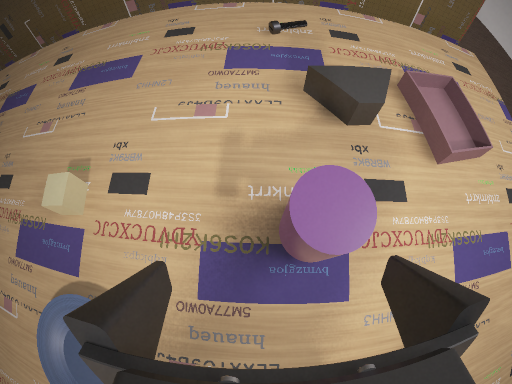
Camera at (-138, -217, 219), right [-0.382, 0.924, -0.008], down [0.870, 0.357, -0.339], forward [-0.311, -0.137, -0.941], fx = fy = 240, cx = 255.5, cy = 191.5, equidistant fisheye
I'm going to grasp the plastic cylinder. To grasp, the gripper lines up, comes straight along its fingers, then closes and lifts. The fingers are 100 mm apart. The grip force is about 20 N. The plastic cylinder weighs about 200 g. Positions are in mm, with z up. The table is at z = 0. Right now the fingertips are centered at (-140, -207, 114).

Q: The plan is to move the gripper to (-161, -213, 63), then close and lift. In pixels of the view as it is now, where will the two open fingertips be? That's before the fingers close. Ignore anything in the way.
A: (201, 244) and (348, 242)

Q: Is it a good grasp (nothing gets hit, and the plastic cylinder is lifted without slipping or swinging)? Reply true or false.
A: false
